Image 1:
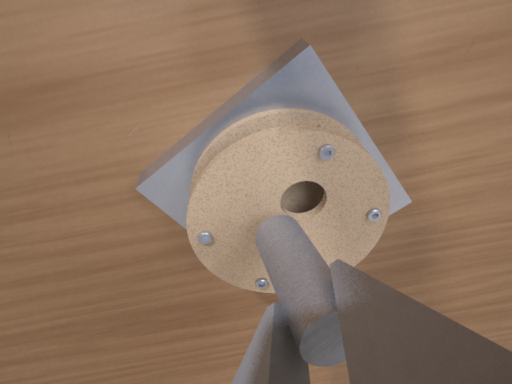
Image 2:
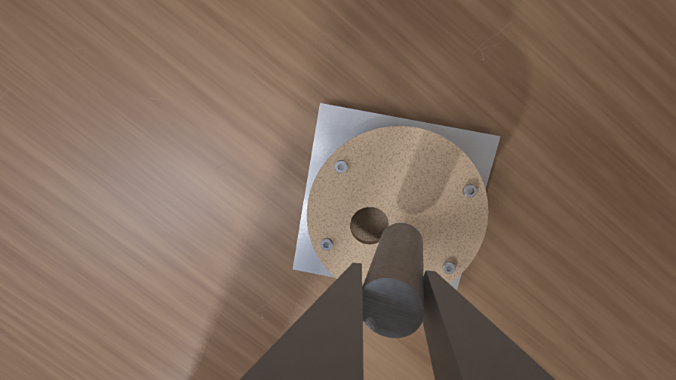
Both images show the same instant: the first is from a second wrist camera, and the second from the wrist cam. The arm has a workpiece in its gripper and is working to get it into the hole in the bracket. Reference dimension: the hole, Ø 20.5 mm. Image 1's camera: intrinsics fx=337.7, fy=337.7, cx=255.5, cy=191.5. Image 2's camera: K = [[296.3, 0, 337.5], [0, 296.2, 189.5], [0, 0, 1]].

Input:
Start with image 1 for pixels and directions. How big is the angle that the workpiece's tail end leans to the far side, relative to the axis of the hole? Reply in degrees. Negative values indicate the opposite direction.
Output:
-8
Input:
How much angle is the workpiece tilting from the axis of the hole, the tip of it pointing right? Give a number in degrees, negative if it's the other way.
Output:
-10
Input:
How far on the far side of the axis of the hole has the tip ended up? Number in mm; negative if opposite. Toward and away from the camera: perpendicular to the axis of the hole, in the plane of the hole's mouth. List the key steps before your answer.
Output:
Image 1: tip at [278, 236], hole at [303, 200]
Image 2: tip at [401, 242], hole at [369, 225]
Let g be the gap along the axis, d the offset away from image 1's camera, and s the offset to the right in image 1
s ≈ -14.5 mm
In image 1 it looks 10.4 mm out along the axis: 0.61 g + 0.79 d + 0.06 s = 10.4
In image 2 it looks 10.3 mm out along the axis: 0.3 g - 0.69 d - 0.65 s = 10.3
Solving: g = 12.9 mm, d = 4.3 mm
Answer: 4.3
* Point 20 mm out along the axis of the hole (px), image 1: [314, 230]
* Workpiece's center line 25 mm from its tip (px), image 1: [297, 272]
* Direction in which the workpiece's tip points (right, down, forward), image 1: [-0.22, -0.39, 0.90]
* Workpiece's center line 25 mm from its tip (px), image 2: [397, 265]
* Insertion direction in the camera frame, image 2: [0.05, -0.18, 0.98]
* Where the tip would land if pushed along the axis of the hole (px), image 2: [397, 233]
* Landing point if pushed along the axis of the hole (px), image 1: [274, 217]
